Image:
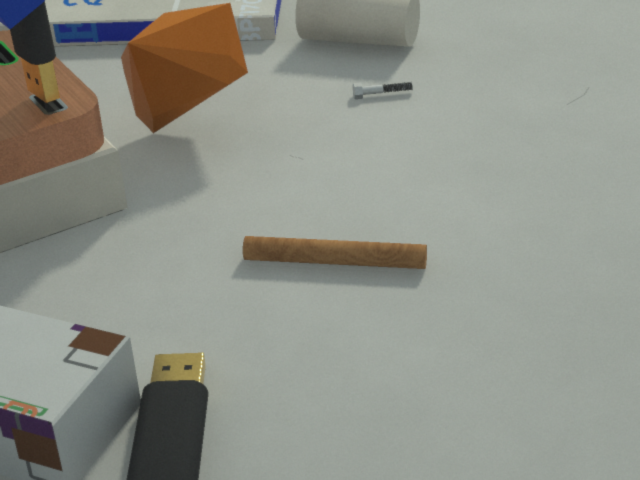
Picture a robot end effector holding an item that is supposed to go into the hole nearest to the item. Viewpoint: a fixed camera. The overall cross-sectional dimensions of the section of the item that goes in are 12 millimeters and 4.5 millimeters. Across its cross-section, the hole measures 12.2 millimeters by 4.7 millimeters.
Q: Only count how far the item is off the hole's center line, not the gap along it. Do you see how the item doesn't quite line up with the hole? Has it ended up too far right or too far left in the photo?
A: It's ended up too far left.
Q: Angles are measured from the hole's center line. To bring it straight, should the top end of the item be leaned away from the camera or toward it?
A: Lean it 2 degrees toward the camera.
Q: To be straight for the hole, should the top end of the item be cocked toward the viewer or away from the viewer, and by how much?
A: Toward the viewer, 2°
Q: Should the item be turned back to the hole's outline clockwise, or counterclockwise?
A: clockwise
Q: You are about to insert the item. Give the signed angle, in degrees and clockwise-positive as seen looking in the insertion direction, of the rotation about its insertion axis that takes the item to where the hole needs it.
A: +5°
